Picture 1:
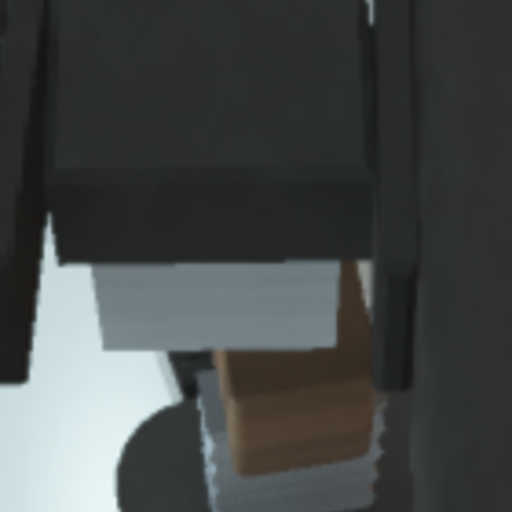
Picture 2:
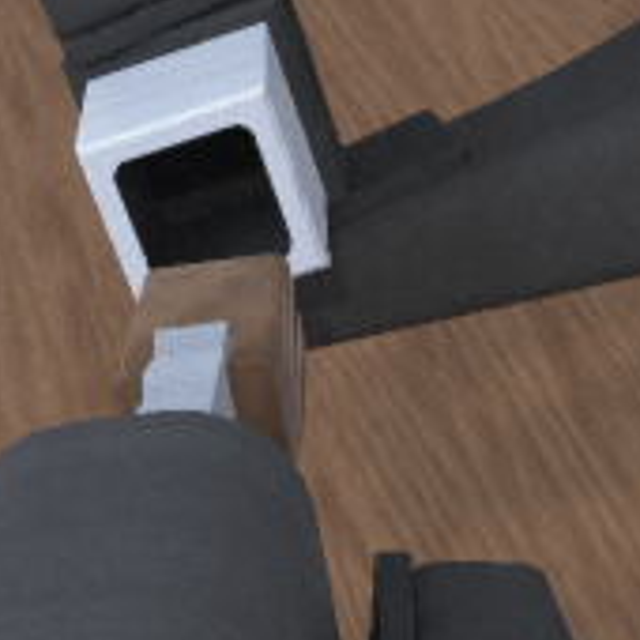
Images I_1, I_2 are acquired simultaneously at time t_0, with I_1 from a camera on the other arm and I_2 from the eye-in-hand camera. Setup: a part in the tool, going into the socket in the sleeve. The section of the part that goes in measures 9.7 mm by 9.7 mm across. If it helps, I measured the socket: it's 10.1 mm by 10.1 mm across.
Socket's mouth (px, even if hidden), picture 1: [218, 249]
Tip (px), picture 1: [293, 319]
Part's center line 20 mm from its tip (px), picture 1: [291, 421]
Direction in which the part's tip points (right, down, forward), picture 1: [-0.01, -0.45, -0.89]
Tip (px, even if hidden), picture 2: [227, 325]
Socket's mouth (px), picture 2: [203, 210]
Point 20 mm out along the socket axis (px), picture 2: [196, 334]
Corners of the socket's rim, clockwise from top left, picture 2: [107, 166], [249, 119], [297, 253], [160, 298]
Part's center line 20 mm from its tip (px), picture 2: [199, 475]
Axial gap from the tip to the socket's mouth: 9.4 mm
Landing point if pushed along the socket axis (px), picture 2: [229, 268]
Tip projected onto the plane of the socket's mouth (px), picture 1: [294, 252]
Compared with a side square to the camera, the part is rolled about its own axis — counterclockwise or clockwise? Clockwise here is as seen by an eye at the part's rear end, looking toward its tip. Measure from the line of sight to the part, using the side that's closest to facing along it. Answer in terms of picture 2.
Counterclockwise
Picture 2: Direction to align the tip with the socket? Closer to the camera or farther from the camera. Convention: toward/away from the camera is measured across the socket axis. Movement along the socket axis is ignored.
Closer
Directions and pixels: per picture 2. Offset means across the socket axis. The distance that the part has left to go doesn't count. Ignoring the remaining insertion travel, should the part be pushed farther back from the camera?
No.
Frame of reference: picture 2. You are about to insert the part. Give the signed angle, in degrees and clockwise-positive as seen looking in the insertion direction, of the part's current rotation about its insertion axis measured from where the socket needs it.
+9°
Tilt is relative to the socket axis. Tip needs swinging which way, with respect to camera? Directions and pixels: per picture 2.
Away from the camera.
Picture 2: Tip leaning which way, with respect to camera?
Toward the camera.
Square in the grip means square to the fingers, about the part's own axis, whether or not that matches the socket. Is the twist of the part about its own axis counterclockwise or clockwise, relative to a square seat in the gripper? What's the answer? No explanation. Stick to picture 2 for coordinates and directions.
Counterclockwise
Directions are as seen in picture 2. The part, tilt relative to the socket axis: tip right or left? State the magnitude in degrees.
4 deg right
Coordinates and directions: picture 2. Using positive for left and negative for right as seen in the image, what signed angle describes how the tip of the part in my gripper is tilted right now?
-4°
